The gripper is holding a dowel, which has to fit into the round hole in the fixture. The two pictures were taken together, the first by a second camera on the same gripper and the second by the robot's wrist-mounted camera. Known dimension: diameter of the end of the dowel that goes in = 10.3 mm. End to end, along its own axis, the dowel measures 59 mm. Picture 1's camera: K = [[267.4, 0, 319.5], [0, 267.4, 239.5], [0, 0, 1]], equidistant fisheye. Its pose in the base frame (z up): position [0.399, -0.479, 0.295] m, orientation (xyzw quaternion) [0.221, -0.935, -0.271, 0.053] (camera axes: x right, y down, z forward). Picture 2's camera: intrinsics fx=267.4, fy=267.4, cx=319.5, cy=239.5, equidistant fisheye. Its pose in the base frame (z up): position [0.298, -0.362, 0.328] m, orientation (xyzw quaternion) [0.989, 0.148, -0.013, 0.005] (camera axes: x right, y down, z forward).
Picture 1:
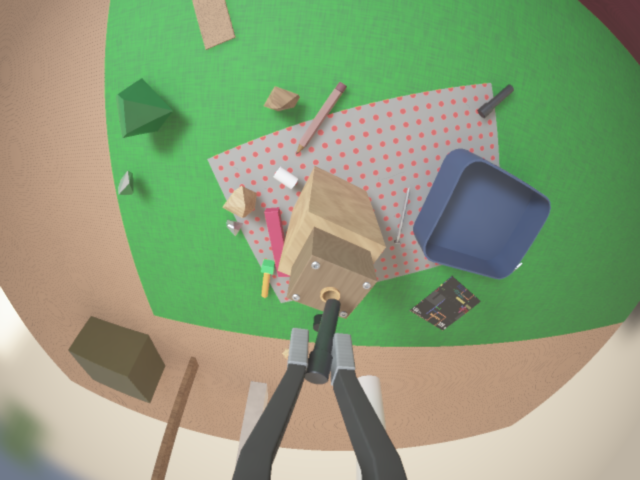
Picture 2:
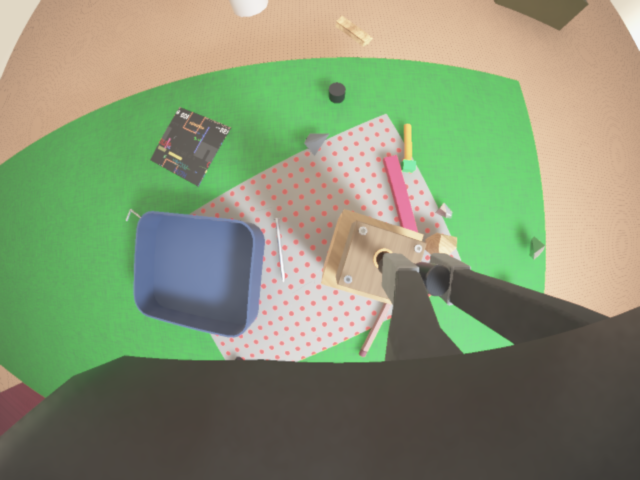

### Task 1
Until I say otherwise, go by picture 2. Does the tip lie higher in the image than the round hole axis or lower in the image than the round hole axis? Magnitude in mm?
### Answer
lower, 3.2 mm
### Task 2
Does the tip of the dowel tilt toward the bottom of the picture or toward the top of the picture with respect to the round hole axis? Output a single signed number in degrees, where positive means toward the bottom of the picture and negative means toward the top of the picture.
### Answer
0
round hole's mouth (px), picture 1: [330, 296]
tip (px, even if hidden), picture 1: [333, 302]
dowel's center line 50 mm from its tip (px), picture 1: [319, 364]
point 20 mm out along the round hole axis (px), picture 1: [330, 317]
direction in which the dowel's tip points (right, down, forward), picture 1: [0.19, -0.49, 0.85]
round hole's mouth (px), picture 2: [384, 259]
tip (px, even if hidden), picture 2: [384, 266]
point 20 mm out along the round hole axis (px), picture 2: [391, 262]
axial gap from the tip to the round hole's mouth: 9.2 mm
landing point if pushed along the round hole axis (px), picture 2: [381, 264]
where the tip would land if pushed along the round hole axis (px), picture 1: [333, 293]
